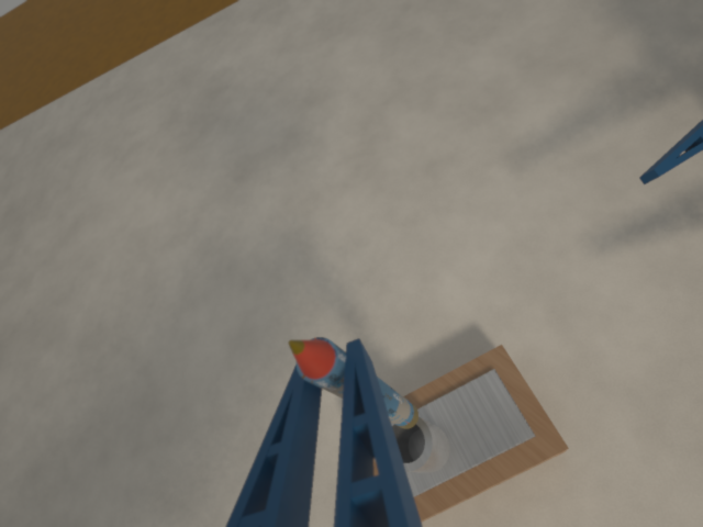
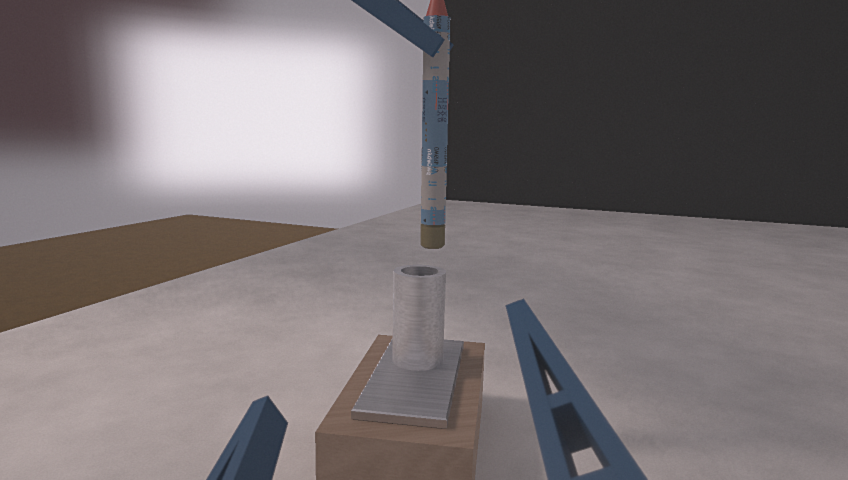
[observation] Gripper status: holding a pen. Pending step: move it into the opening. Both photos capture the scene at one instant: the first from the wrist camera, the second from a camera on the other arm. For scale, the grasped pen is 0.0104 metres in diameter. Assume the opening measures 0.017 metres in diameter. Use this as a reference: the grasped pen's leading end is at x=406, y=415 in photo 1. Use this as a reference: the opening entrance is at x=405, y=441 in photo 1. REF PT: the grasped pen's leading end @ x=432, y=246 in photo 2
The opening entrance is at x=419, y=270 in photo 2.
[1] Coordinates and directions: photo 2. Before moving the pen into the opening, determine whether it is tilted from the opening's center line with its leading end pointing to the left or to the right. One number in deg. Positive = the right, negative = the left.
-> 0.5

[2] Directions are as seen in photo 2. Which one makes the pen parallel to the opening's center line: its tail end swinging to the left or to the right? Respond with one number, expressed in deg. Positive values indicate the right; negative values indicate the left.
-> 0.5

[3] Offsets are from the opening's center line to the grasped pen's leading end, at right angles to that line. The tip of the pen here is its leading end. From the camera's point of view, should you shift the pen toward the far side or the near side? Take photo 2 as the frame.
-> The far side

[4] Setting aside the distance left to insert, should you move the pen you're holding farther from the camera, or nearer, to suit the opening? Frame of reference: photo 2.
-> Farther
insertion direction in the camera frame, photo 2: [-0.02, 0.98, 0.19]
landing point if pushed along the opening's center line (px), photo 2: x=431, y=276
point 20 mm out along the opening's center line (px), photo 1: x=392, y=437
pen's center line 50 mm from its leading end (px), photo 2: x=434, y=126
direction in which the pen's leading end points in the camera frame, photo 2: [-0.01, 0.97, 0.23]
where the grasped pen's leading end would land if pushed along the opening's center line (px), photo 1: x=414, y=419

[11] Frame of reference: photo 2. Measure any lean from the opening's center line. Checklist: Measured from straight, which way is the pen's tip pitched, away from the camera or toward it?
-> The tip is pitched 2.2° away from the camera.
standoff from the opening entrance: 13 mm
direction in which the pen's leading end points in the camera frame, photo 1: [0.32, 0.44, 0.84]

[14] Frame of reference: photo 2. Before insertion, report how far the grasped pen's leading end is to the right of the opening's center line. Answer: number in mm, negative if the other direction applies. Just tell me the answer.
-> 5

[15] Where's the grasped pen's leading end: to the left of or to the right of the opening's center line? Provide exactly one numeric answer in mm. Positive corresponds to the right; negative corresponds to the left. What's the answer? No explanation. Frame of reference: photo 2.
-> 5
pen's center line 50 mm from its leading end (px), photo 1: x=370, y=393
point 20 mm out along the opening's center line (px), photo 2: x=420, y=226

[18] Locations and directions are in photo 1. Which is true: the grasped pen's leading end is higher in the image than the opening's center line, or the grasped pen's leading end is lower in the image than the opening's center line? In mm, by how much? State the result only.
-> higher, 10 mm
